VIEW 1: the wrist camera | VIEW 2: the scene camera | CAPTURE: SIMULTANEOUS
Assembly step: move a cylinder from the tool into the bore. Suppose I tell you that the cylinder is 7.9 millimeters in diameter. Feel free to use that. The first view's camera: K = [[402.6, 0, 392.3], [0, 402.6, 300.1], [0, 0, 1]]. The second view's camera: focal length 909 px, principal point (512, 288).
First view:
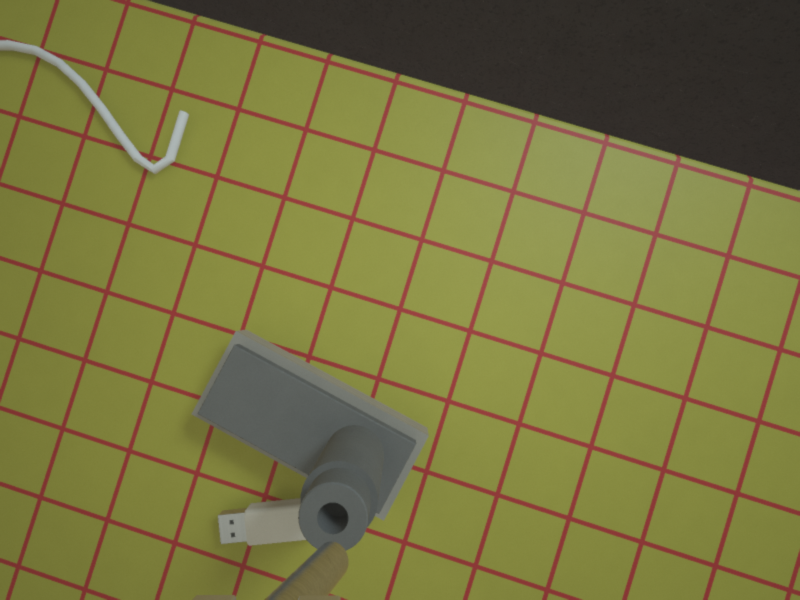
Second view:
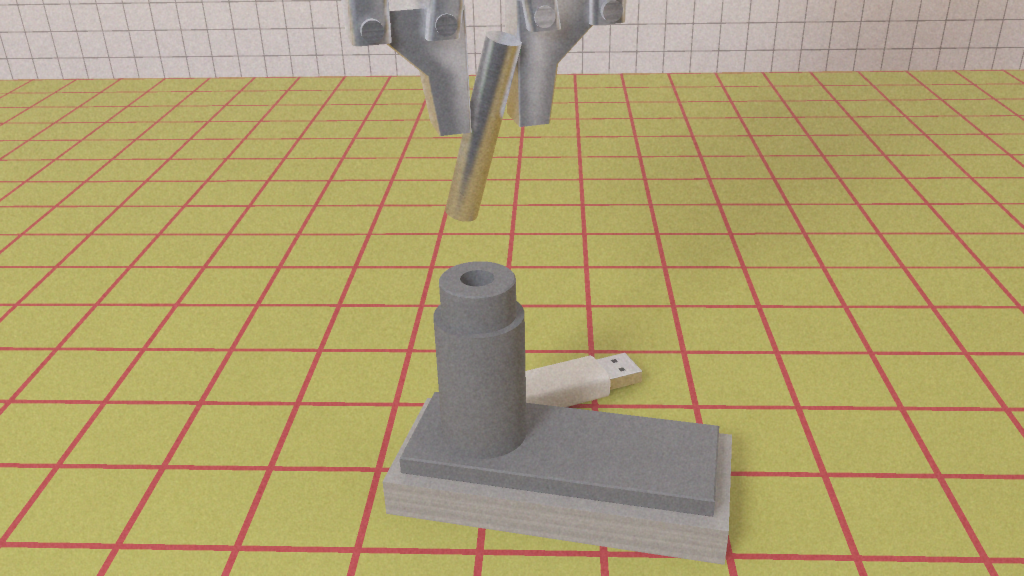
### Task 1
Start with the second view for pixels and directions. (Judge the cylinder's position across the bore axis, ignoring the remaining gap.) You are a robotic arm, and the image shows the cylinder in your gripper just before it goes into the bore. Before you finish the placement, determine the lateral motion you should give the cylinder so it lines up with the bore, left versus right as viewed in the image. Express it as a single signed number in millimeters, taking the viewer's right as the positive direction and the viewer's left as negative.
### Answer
+3.1 mm

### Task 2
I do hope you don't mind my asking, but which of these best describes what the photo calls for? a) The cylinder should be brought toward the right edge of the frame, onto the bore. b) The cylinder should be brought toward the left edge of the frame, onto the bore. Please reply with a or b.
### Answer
a

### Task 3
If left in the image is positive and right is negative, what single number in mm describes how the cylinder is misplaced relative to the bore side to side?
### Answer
+3.1 mm

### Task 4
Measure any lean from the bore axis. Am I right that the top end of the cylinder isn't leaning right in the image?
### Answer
No

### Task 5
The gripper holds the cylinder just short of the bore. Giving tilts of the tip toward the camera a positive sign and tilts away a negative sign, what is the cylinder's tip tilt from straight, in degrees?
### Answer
-7°
